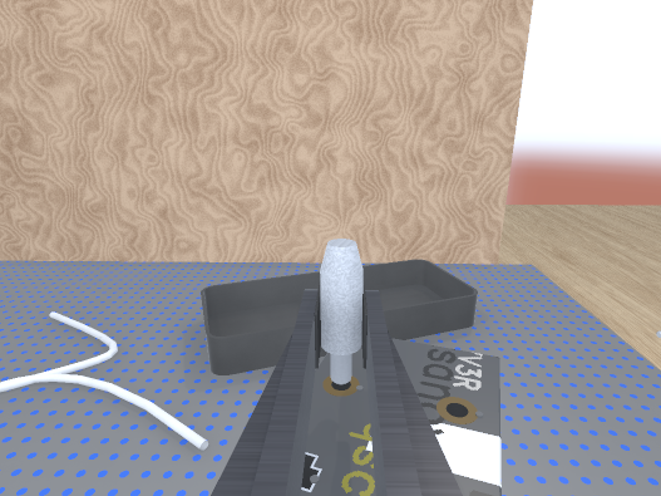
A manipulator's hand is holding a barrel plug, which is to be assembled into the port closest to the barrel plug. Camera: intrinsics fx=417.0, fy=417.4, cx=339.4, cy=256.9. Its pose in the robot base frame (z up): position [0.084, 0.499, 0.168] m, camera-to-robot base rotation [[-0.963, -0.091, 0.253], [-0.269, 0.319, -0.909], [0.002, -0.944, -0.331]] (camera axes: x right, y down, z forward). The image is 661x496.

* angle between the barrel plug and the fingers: 90 deg
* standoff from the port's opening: 9 mm
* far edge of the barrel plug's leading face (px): [341, 375]

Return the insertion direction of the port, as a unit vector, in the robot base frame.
[0.00, 0.00, -1.00]
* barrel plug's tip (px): [341, 380]
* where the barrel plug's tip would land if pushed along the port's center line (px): [341, 407]
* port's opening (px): [341, 384]

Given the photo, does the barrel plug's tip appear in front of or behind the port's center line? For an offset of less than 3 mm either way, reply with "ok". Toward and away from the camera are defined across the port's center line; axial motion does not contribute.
in front

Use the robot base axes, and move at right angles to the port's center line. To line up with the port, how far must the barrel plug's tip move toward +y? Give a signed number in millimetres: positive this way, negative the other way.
-10

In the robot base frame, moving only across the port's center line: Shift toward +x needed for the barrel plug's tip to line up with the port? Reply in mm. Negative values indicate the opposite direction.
3
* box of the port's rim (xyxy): [331, 378, 350, 390]
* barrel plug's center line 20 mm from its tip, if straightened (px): [341, 312]

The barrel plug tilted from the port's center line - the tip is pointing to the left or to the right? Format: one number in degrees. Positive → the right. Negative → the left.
0

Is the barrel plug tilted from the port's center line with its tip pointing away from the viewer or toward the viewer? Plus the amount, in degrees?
0 deg
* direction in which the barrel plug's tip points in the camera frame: [0.00, 0.94, 0.33]

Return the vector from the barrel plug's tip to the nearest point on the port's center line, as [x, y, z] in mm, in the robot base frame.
[2.7, -9.8, 0.0]
